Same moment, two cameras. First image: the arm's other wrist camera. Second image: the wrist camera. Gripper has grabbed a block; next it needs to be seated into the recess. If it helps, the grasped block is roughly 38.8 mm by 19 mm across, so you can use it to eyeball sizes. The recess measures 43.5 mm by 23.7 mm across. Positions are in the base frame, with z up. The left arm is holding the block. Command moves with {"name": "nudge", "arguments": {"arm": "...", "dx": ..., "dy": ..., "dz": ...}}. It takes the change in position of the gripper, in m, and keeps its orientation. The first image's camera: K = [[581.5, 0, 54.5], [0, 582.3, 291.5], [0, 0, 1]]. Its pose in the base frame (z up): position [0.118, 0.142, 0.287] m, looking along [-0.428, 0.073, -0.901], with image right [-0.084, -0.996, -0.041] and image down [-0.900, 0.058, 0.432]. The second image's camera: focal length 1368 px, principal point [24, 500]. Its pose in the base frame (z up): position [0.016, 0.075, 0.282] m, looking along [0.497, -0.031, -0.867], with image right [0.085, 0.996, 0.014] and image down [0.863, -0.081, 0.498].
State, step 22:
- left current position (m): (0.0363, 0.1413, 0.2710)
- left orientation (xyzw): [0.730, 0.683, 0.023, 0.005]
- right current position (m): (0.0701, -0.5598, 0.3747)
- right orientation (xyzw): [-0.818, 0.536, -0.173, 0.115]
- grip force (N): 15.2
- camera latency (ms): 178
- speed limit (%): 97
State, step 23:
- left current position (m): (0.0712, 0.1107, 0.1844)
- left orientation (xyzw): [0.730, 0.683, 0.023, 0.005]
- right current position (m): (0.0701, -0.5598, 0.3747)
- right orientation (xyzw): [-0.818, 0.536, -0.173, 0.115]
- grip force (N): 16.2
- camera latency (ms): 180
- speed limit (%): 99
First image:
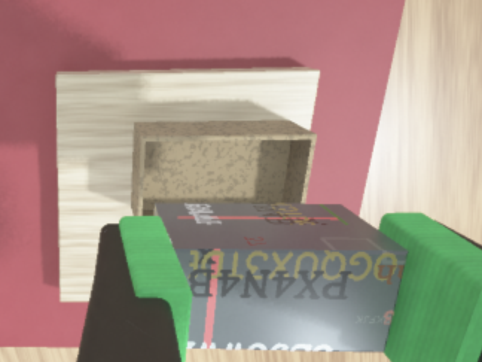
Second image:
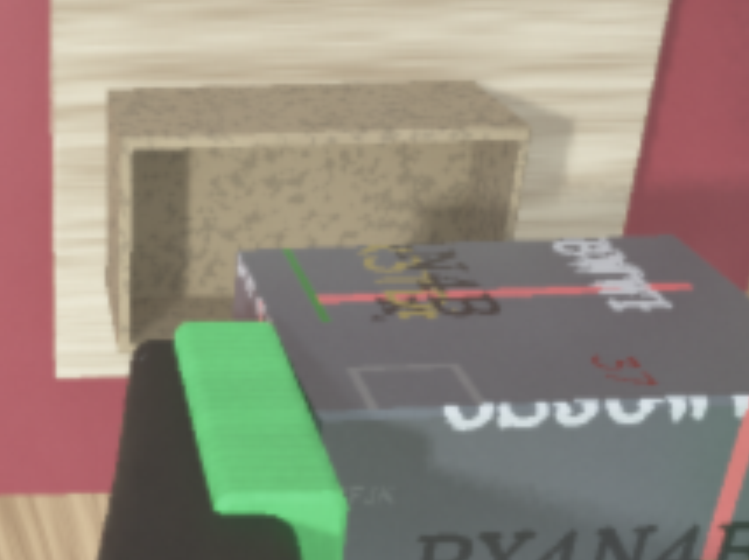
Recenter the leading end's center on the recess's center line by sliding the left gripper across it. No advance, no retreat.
{"name": "nudge", "arguments": {"arm": "left", "dx": 0.0035, "dy": -0.0039, "dz": 0.0000}}
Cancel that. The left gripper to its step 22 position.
{"name": "nudge", "arguments": {"arm": "left", "dx": -0.0349, "dy": 0.0306, "dz": 0.0866}}
